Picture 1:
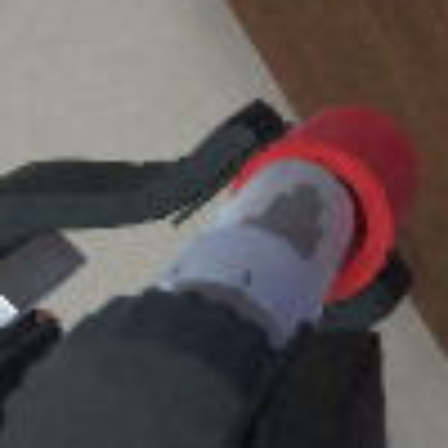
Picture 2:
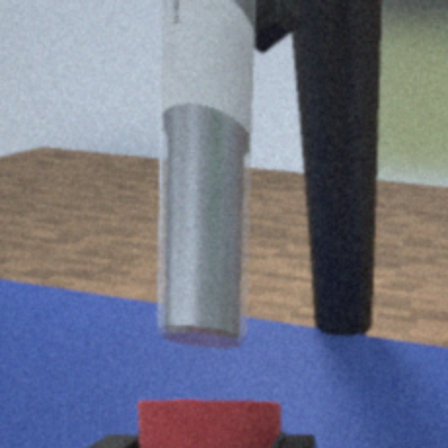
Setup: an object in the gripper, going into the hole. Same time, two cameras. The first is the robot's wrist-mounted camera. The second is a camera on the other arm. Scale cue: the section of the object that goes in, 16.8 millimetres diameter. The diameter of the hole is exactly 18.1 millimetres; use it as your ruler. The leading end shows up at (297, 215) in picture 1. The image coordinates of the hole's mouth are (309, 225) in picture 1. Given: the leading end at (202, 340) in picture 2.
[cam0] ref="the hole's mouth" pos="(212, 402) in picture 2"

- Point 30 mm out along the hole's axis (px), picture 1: (262, 279)
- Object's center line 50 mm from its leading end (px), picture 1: (224, 329)
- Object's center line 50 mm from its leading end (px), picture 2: (208, 82)
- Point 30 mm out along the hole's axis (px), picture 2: (206, 242)
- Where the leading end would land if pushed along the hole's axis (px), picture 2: (205, 402)
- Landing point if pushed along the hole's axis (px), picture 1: (314, 196)
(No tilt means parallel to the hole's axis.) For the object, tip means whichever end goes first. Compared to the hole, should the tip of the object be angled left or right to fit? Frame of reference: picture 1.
Right.
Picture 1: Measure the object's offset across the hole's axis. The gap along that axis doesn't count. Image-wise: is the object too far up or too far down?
Too far up
